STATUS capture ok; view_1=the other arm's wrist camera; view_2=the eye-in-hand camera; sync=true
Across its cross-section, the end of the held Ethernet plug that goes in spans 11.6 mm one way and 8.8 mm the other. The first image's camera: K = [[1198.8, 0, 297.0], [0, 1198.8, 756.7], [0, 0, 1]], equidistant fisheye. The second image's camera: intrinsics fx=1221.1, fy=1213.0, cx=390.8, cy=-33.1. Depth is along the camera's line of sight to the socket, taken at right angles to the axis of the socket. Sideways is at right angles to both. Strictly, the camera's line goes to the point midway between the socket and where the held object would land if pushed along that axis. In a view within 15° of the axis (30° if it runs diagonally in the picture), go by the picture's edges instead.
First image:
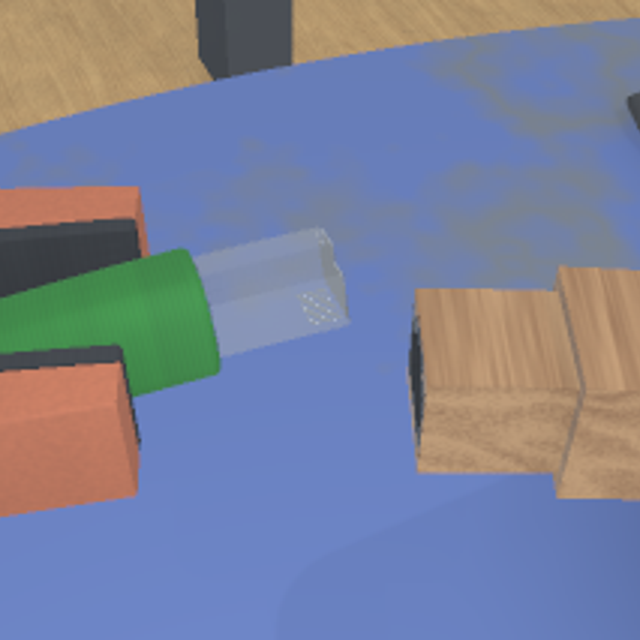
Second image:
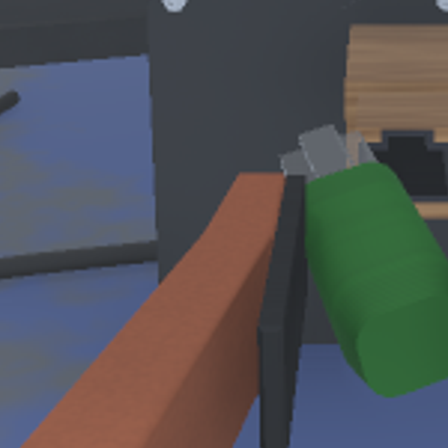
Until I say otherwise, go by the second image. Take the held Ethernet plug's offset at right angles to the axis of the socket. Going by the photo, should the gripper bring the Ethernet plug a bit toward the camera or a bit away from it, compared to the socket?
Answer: A bit away from the camera, 4.7 mm.
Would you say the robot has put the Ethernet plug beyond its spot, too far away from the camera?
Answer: No
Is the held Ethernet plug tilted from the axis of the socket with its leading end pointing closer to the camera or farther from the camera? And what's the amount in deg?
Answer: 4 degrees closer
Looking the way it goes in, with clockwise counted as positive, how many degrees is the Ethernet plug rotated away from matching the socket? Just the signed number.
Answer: -14
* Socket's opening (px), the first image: (416,380)
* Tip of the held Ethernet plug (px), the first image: (333,277)
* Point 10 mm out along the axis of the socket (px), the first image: (325,381)
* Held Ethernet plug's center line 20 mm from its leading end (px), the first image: (160,320)
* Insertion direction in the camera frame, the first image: [1.00, -0.02, 0.00]
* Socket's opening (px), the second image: (407,173)
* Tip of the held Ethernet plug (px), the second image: (324,162)
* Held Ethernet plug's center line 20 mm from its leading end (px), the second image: (357,230)
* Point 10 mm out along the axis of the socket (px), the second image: (408,199)
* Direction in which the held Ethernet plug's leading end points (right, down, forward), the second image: [-0.26, -0.27, 0.93]
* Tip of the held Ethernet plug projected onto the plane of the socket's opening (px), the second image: (327,140)
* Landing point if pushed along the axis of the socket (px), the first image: (410,276)
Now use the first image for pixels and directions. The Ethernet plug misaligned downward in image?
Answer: No
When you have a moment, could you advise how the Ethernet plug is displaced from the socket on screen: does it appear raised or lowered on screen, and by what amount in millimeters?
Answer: Raised, 11.8 mm
